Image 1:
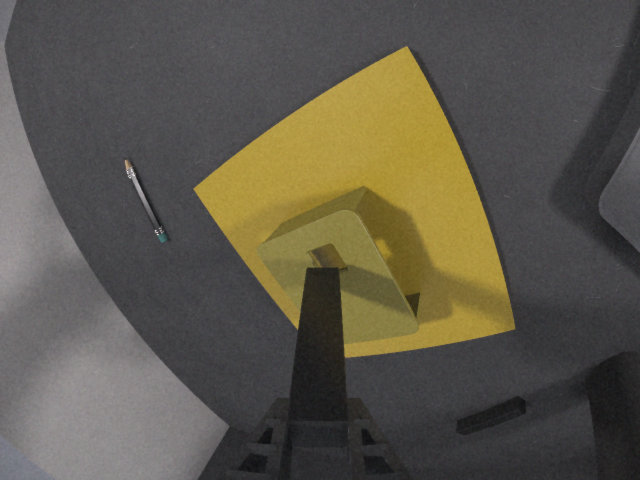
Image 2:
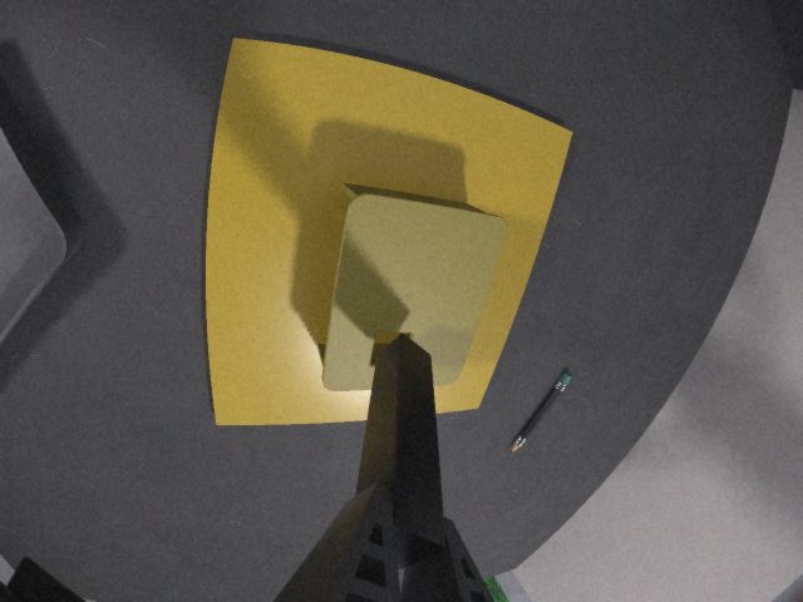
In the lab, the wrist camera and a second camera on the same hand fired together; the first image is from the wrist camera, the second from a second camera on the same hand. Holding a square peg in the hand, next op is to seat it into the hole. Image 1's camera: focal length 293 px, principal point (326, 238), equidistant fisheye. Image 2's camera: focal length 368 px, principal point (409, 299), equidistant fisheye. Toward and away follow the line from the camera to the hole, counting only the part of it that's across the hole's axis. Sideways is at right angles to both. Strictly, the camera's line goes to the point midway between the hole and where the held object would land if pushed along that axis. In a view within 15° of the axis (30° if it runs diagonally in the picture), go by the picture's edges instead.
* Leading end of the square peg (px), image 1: (323, 281)
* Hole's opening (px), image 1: (326, 261)
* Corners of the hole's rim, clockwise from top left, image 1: (306, 253), (331, 244), (347, 269), (322, 276)
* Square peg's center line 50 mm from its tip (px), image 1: (321, 343)
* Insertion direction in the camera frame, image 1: [0.34, -0.52, 0.79]
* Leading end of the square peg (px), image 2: (403, 357)
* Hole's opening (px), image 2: (391, 349)
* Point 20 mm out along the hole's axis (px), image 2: (406, 375)
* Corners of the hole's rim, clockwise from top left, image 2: (377, 333), (413, 333), (405, 364), (370, 365)
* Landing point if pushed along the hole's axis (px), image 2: (394, 341)
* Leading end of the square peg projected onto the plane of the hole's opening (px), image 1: (330, 267)

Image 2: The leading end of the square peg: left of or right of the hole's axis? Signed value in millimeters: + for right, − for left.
3.1

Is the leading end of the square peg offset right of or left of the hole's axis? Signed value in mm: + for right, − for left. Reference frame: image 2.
3.1

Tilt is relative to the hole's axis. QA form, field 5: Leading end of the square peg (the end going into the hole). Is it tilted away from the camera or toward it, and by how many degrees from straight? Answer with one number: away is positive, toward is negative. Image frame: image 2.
14.1°

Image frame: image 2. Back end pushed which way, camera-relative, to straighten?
Away from the camera.

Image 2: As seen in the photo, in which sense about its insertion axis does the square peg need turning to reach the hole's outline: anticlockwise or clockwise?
anticlockwise

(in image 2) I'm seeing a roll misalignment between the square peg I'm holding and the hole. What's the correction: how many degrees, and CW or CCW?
29.6° CCW

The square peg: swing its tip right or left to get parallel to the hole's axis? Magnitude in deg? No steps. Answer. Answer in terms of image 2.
Left, 16.9 degrees

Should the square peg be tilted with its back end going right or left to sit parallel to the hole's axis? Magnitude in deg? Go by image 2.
Right, 16.9 degrees

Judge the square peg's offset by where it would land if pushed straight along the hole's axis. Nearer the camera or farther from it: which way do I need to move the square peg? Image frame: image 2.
Farther from it.

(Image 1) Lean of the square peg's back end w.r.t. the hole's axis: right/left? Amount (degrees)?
Right, 13.2 degrees

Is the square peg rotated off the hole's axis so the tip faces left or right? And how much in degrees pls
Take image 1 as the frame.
Left, 13.2 degrees
